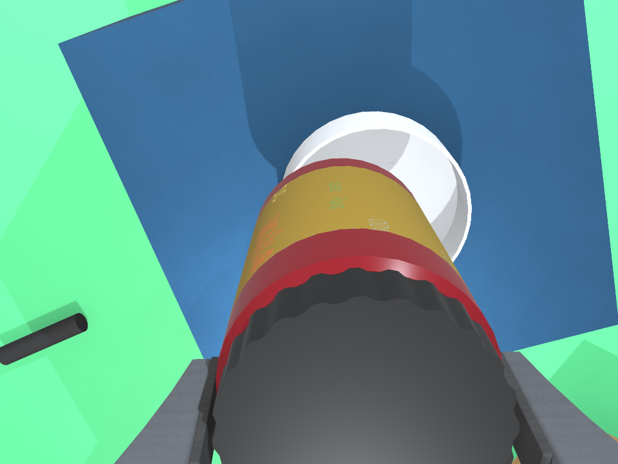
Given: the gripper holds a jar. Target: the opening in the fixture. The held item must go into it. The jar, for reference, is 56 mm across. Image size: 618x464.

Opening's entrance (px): [375, 219]
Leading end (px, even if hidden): [339, 240]
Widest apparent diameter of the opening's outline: 186 px
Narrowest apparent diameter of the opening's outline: 168 px
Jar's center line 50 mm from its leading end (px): [348, 308]
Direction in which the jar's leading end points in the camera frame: [0.00, -0.33, 0.95]
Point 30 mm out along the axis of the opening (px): [386, 259]
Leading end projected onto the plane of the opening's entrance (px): [337, 223]

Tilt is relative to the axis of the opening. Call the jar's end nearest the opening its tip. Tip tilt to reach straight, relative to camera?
5.8° toward the camera.

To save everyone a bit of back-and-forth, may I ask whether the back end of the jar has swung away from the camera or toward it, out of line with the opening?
Toward

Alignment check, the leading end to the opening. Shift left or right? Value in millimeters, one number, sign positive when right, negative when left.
13

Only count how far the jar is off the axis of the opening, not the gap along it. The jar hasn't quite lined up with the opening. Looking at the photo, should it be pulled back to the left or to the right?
It should be pulled back to the right.
